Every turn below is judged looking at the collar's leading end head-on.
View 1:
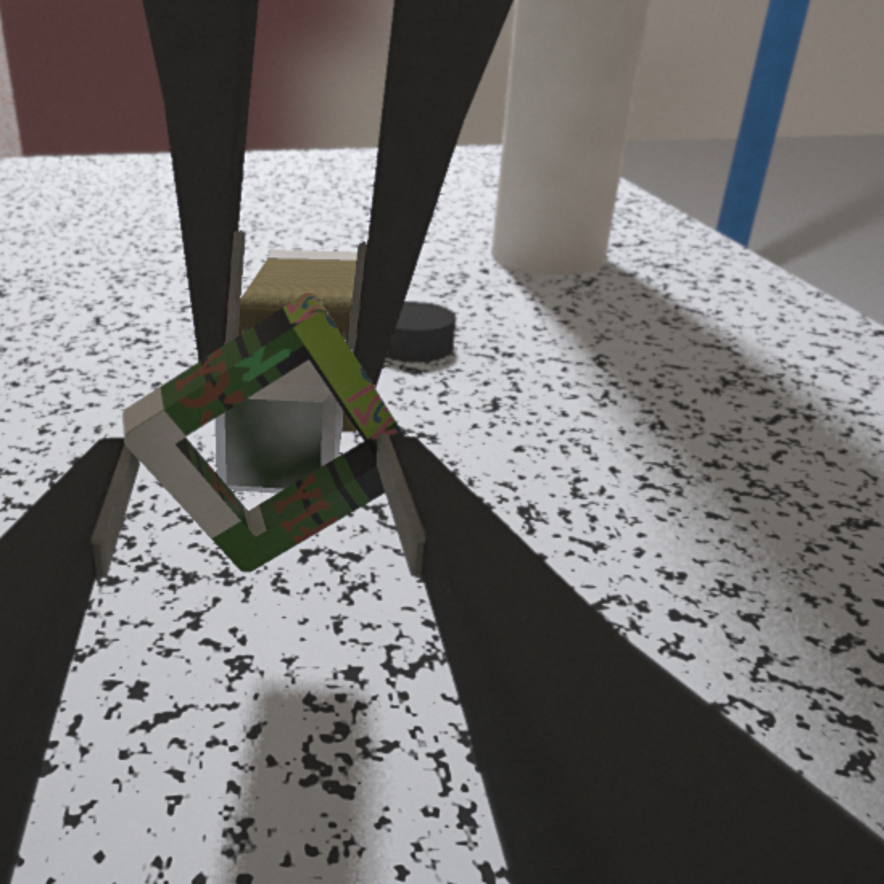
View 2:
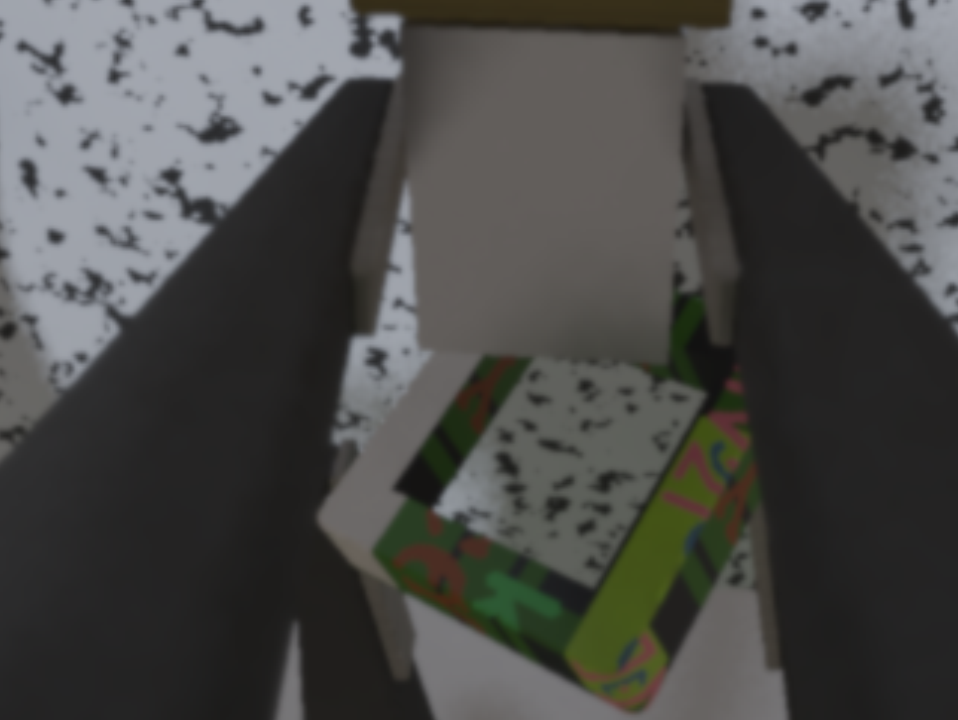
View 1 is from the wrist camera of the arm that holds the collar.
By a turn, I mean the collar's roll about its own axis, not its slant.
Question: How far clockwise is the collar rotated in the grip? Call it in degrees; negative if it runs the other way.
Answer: 31
